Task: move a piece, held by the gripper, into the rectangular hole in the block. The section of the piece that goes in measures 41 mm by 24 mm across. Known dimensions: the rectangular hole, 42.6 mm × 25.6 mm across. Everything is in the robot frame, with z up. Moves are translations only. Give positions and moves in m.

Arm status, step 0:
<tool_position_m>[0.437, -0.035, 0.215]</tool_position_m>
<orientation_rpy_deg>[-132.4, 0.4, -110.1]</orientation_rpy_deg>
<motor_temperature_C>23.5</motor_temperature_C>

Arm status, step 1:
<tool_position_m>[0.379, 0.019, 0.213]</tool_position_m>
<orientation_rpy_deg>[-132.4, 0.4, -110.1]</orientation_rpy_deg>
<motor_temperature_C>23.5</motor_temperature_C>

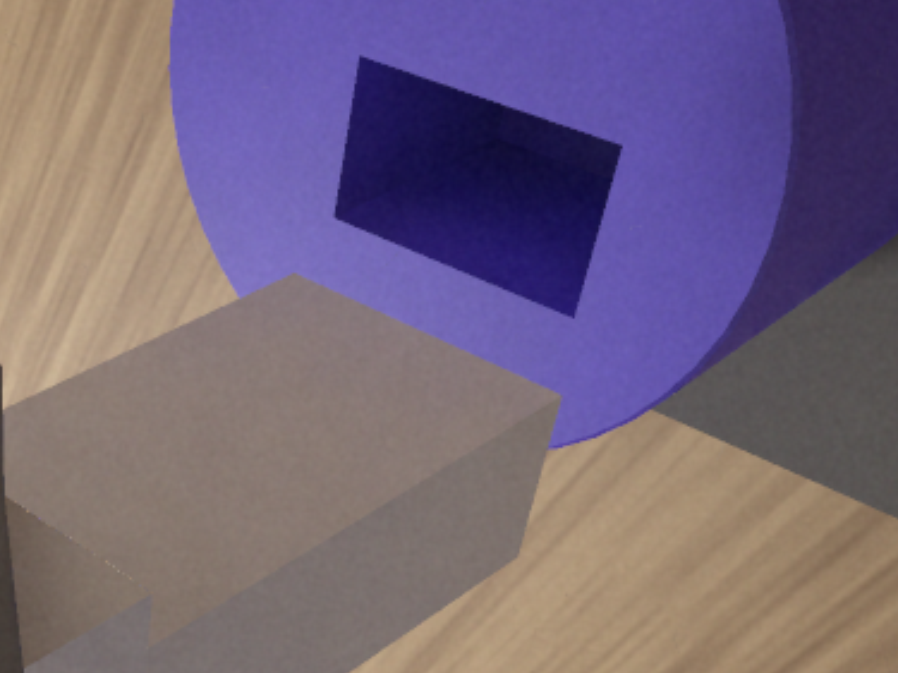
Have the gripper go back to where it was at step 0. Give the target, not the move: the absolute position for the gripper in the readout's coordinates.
[0.437, -0.035, 0.215]

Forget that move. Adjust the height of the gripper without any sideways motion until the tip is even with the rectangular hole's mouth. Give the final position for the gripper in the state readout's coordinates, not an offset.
[0.379, 0.019, 0.176]

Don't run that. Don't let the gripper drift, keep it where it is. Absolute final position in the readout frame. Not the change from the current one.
[0.379, 0.019, 0.213]

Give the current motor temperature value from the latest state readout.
23.5 C
